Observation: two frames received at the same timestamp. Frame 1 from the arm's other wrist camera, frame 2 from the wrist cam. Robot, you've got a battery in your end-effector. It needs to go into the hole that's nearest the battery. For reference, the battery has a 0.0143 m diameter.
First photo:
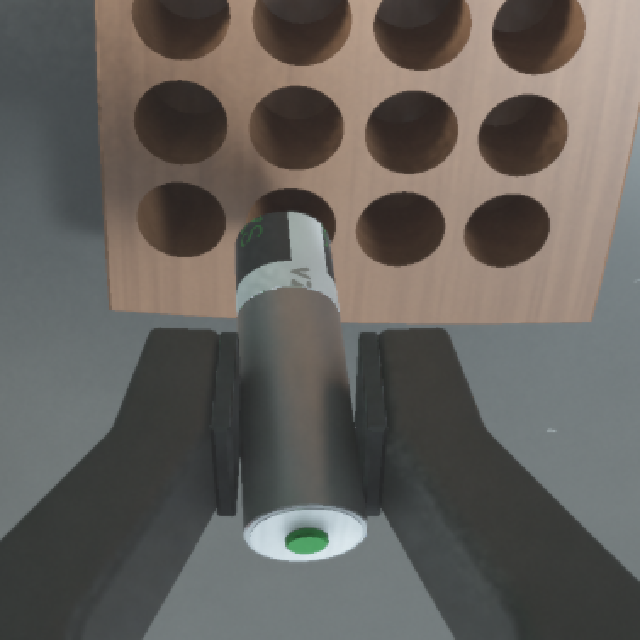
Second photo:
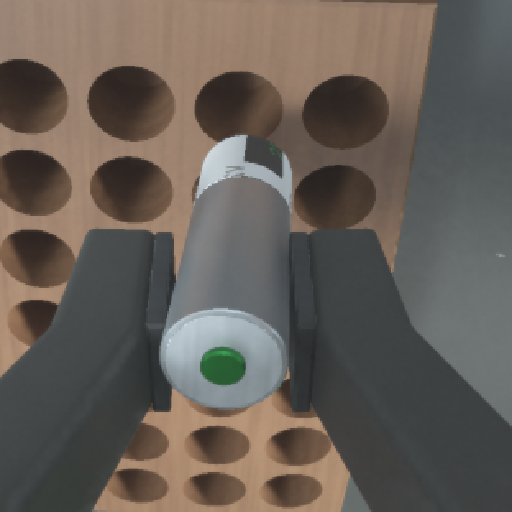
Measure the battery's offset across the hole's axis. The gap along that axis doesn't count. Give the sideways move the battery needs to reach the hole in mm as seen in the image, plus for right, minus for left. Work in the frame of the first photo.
+1.3 mm
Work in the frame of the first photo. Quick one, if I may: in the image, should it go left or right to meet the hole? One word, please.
right
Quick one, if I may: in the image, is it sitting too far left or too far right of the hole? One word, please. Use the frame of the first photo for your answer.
left
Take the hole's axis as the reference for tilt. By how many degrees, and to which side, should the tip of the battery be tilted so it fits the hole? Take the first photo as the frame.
4.0° to the right
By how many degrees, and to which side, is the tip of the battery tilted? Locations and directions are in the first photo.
4.0° to the left
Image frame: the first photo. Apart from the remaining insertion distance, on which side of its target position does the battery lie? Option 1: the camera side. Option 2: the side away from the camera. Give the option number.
1
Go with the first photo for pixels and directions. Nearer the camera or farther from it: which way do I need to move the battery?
Farther from it.
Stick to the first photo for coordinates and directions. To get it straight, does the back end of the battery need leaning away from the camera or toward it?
Toward the camera
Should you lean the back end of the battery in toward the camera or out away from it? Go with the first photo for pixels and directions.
toward
